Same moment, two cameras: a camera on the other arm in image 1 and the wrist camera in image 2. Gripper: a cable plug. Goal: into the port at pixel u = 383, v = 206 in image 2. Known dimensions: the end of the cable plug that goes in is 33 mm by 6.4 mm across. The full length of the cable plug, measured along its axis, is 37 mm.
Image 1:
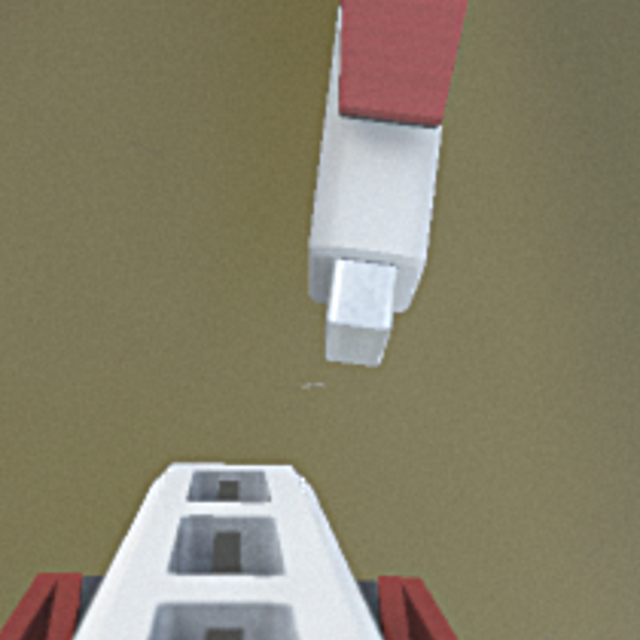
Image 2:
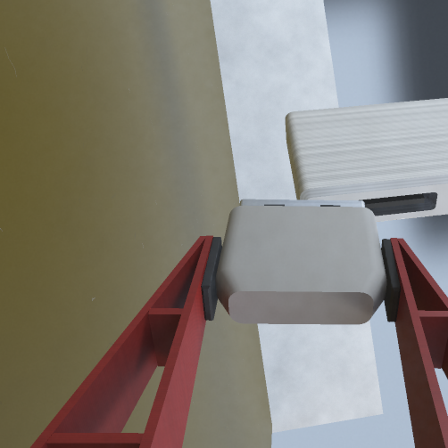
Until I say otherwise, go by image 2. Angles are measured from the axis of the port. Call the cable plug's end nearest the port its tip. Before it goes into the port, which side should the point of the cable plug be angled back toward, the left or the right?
It should be angled back toward the left.

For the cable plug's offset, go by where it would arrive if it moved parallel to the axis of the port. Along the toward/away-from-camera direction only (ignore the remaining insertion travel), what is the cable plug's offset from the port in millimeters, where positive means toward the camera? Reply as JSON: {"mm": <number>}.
{"mm": 18}

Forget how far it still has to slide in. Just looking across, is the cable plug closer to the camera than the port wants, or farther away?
closer

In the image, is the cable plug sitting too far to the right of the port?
No

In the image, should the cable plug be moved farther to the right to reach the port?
Yes

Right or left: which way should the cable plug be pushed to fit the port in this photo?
It should be pushed to the right.

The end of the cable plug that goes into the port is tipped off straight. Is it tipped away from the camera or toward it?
away

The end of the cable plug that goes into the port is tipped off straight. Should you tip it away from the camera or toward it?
toward

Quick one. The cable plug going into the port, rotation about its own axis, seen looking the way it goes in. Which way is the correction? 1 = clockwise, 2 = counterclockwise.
2

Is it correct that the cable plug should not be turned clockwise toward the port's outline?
Yes
